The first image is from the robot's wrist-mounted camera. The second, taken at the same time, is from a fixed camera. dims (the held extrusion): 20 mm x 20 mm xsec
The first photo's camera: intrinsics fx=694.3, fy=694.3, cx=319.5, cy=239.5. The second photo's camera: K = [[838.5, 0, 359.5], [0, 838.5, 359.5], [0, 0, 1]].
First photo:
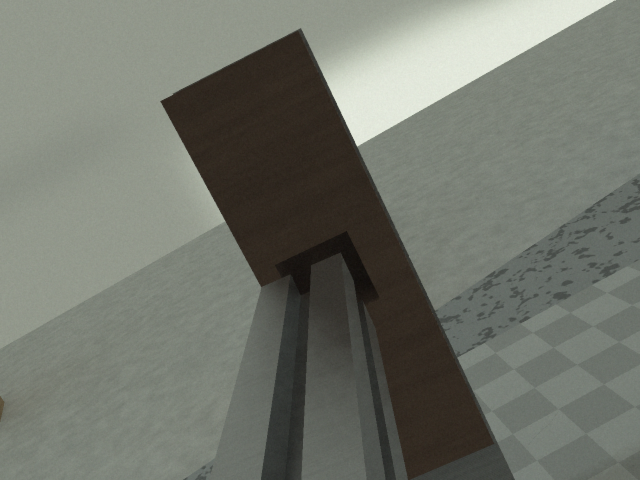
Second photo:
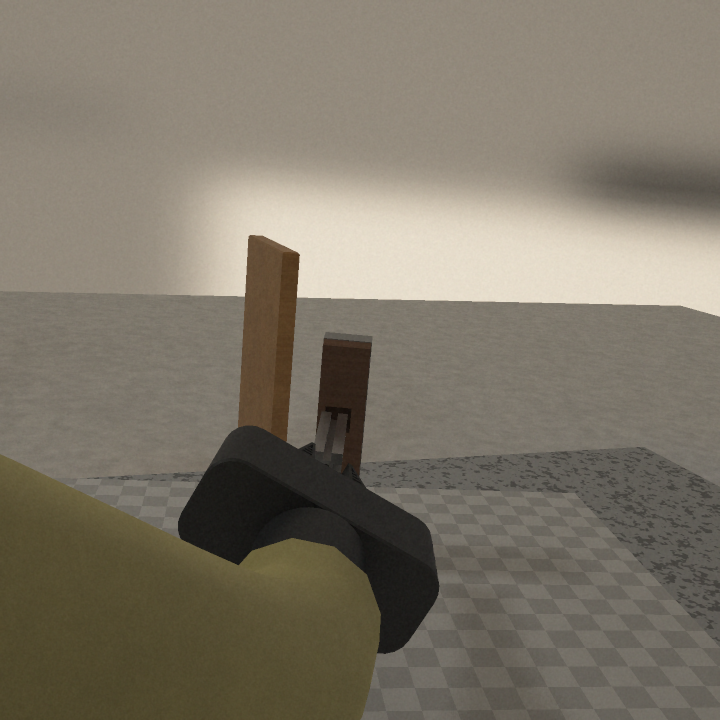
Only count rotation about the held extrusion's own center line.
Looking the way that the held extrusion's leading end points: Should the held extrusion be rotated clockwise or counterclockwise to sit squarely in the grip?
clockwise
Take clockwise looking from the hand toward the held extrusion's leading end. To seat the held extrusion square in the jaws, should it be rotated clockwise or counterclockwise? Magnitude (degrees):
24 deg clockwise
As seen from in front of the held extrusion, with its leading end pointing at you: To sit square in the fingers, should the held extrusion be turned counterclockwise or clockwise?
counterclockwise
